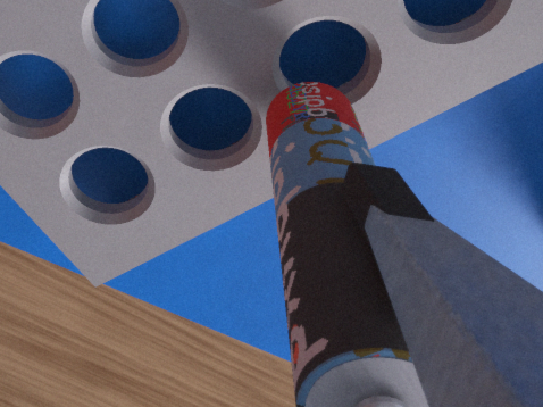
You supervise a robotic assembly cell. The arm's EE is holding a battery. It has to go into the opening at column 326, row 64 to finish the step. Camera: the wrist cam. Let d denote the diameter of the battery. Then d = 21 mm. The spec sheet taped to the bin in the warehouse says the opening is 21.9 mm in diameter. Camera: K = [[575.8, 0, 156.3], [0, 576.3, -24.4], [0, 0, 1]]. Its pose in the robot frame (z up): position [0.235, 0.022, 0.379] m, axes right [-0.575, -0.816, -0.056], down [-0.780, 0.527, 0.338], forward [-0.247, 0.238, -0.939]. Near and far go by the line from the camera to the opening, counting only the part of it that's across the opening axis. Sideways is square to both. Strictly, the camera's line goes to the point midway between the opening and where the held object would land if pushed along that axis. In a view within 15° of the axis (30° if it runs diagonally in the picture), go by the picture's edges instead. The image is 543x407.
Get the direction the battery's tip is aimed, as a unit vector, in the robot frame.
[-0.08, -0.03, -1.00]
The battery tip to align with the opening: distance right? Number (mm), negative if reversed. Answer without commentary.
8
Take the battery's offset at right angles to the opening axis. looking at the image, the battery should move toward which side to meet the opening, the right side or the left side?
the right side
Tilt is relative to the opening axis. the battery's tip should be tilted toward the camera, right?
yes
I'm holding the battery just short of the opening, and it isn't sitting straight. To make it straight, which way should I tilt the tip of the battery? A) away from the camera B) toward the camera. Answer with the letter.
B
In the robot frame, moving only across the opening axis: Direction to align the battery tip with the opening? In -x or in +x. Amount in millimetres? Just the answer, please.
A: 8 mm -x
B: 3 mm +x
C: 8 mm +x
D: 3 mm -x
C
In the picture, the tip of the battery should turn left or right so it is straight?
left
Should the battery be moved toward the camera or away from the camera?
toward the camera
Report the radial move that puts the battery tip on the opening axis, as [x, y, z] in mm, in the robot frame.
[8.0, -10.3, 0.0]
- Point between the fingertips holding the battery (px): [346, 254]
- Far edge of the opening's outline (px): [340, 101]
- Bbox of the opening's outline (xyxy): [280, 23, 372, 104]
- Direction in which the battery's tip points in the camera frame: [0.12, -0.29, 0.95]
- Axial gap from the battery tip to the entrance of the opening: 5 mm
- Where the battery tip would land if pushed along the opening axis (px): [306, 109]
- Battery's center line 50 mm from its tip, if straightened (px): [370, 300]
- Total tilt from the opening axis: 5 deg
